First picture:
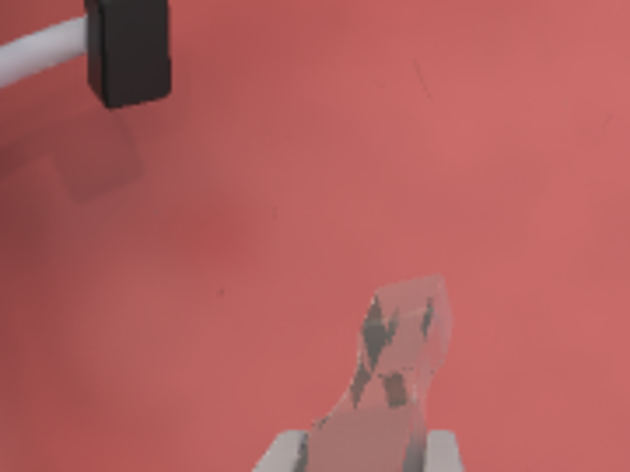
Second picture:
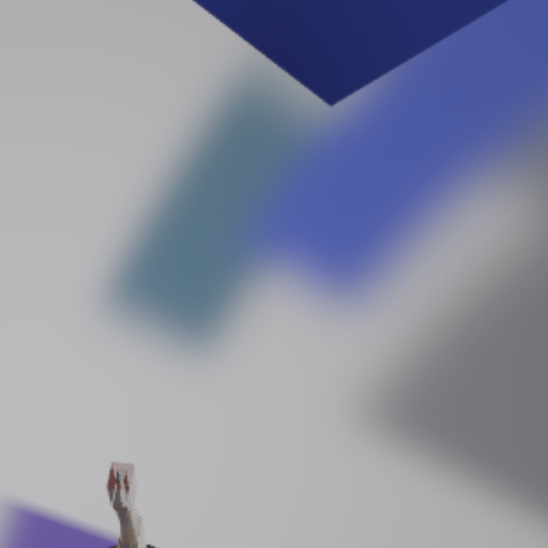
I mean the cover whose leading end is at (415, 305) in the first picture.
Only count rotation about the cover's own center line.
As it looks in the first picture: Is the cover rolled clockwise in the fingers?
no
